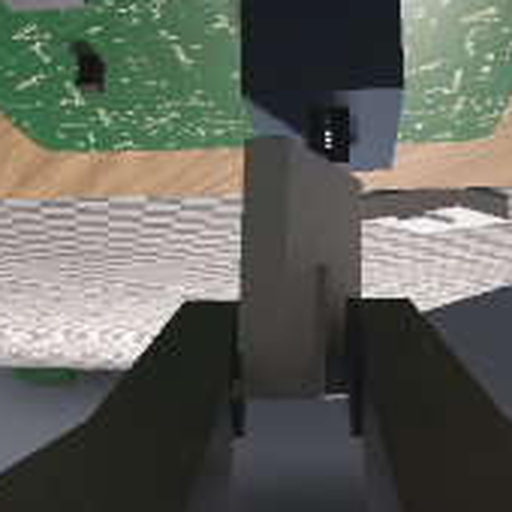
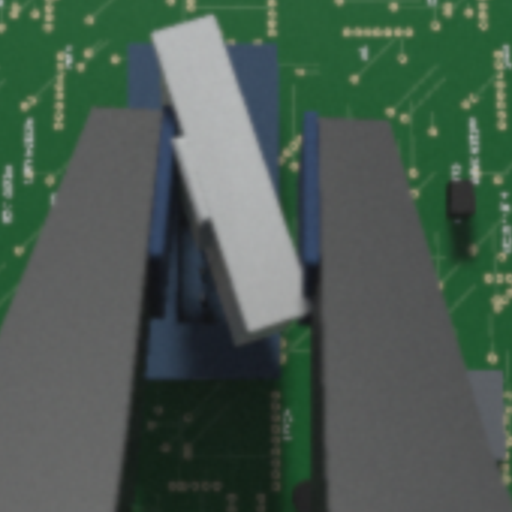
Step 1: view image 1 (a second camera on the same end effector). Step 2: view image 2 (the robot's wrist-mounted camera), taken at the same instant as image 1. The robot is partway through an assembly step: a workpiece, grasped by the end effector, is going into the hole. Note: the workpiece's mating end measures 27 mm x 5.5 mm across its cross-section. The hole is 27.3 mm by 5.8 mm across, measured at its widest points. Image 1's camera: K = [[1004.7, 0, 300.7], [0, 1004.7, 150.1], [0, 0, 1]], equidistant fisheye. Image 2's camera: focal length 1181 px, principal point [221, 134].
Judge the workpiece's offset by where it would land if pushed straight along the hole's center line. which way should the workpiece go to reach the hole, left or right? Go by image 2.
left

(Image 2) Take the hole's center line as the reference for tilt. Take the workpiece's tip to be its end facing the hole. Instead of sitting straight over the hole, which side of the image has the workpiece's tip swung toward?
Left

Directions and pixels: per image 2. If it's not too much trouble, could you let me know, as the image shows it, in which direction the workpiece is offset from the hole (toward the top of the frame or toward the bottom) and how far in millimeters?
Toward the bottom of the frame, 2.7 mm

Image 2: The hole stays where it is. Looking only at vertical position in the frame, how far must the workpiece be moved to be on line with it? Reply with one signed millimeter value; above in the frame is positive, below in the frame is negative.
+2.7 mm

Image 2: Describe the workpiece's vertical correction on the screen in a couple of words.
Move it up

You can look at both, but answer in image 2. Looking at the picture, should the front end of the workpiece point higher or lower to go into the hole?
higher

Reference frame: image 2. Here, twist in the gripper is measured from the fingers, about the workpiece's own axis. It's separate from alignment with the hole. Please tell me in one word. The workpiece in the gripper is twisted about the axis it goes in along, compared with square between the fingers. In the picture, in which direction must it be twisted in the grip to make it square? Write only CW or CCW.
CW

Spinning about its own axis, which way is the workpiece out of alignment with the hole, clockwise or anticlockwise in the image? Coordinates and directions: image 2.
It's out anticlockwise.

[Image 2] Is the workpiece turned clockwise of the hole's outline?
No.

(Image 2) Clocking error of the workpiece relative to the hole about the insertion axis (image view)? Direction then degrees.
CCW 18 deg
